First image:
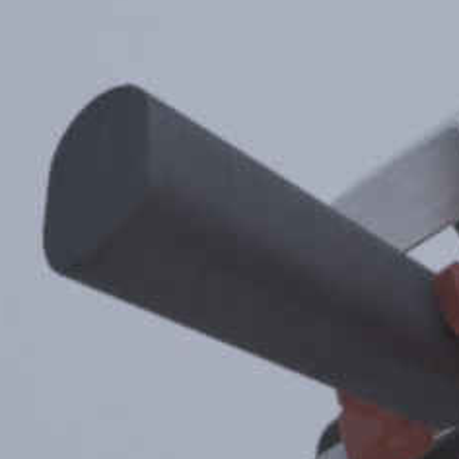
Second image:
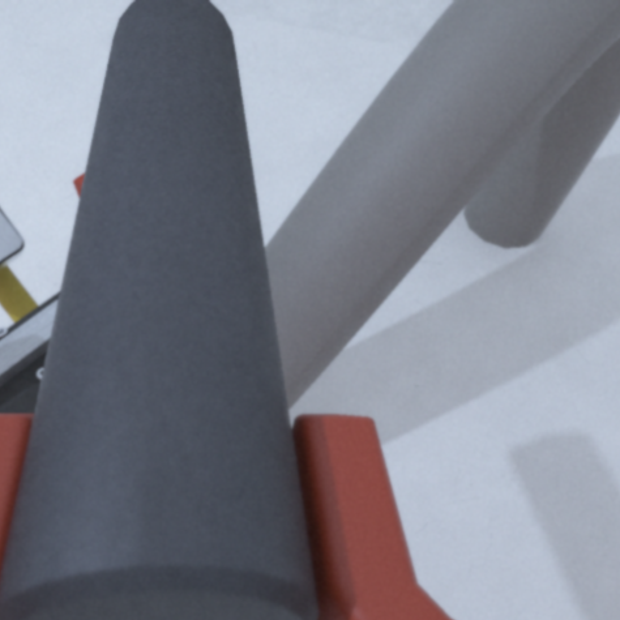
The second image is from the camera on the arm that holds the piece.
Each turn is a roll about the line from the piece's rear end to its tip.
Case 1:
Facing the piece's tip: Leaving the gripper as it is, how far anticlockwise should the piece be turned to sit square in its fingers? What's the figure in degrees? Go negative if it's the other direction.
+5.9

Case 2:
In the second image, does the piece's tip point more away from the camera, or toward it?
away

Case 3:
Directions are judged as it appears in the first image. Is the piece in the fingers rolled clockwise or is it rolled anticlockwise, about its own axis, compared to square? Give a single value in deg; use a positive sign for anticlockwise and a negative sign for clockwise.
-5.9

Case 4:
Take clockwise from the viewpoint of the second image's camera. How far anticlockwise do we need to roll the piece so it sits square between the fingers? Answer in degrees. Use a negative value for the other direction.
-5.9

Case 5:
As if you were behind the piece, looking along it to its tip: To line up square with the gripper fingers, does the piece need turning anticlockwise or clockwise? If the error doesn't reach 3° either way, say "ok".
clockwise
